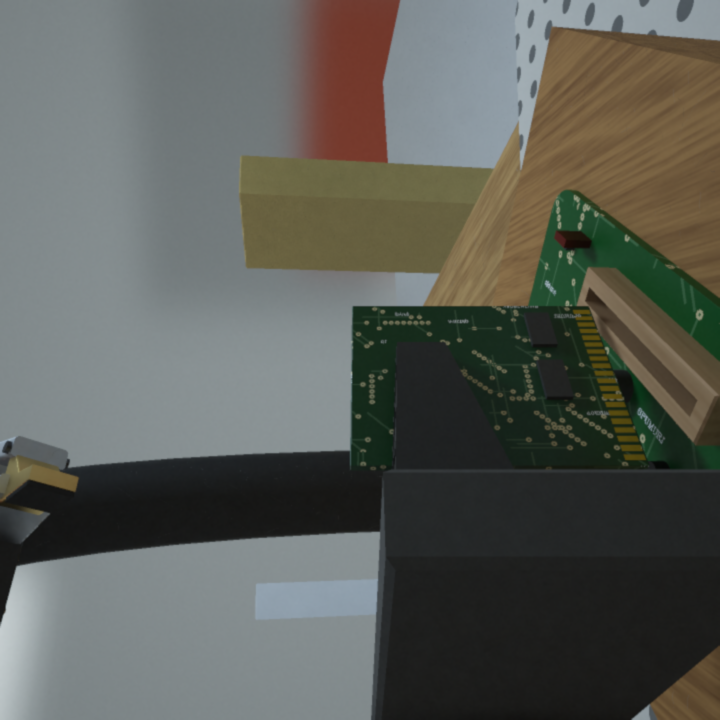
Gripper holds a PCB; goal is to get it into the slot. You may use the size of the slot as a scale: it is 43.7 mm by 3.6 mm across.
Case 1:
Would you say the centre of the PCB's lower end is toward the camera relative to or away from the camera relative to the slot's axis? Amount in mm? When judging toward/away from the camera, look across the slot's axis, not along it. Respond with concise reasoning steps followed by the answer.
Leading end at (615, 379), slot at (632, 342)
Gap along the axis ≈ 3.6 mm
Pushed straight in, it lands at (632, 379)
Its miss has a component of 0.1 px toward the camera
Scale that way ≈ 2.84 px/mm
Offset = 0.1 / 2.84 = 0.0 mm
=> 0.0 mm
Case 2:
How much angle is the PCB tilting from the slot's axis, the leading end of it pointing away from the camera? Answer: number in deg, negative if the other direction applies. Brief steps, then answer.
If it were straight, the PCB would be seen about 60° from end-on
It's seen about 68° from end-on
Its back end leans 68 - 60 = 8° away from the camera, so its leading end points toward the camera
=> -8
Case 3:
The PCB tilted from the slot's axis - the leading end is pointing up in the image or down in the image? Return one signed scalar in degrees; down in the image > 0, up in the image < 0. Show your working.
Leading end at (615, 379)
50 mm back along its center line: (362, 379)
If it were straight, that would be at (365, 377)
The difference has a component of 2.6 px down in the image
At about 5.19 px/mm, that's 2.6 / 5.19 = 0.5 mm
Its back end leans asin(0.5 / 50) = 1° that way, so its leading end points up in the image
=> -1
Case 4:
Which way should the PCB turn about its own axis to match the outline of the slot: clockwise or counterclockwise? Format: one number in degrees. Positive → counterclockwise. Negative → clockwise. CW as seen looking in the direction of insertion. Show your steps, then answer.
Across its leading end, its midline runs from (588, 309) to (648, 467)
Matched to the slot, that would run from (583, 328) to (657, 447)
So it's rolled about 14° clockwise
=> 14
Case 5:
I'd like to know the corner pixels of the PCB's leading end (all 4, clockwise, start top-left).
(589, 306), (649, 464), (646, 469), (587, 311)
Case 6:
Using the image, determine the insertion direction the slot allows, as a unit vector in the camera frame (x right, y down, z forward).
[0.99, 0.01, 0.13]
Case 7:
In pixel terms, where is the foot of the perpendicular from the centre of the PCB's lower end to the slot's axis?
(615, 342)
